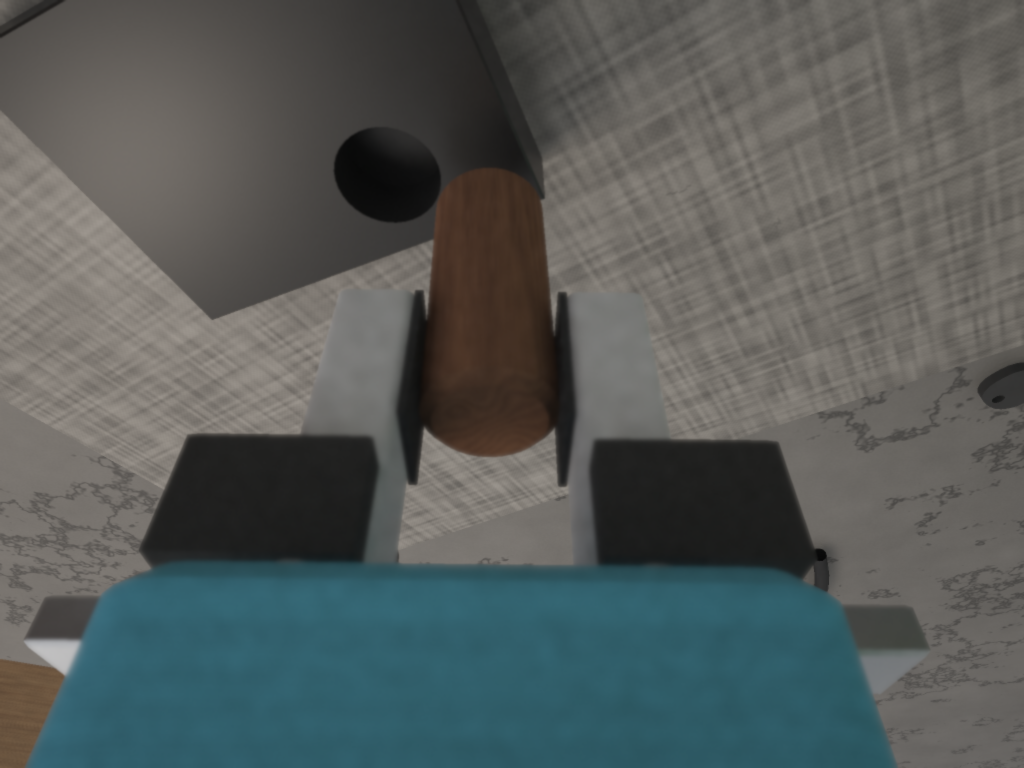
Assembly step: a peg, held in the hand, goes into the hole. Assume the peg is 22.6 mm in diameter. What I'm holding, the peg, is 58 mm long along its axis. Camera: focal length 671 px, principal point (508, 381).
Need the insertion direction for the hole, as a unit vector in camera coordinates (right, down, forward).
[0.00, -0.74, 0.67]

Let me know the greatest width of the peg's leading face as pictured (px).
86 px

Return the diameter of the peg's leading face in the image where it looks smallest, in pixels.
73 px

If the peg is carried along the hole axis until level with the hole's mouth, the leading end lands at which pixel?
(490, 178)

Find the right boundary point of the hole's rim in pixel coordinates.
(440, 186)

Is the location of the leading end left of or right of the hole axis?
right

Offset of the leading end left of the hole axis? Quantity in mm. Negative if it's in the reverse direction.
-22.9

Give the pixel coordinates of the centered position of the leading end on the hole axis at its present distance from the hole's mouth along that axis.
(380, 209)

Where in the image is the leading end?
(489, 210)

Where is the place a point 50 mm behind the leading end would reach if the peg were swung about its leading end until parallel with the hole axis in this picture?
(485, 382)

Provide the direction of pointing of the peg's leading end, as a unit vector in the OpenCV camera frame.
[-0.02, -0.75, 0.66]

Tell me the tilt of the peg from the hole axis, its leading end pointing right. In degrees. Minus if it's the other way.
-1

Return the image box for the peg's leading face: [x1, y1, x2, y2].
[446, 171, 532, 245]

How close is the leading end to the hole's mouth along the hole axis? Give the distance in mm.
12.7 mm

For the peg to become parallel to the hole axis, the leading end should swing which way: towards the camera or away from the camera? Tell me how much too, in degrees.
away, 1°

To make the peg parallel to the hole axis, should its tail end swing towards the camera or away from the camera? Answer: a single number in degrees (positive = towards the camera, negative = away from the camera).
1

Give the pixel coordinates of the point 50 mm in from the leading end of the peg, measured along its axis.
(490, 386)

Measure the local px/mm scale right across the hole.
4.5

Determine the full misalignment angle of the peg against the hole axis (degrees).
2°
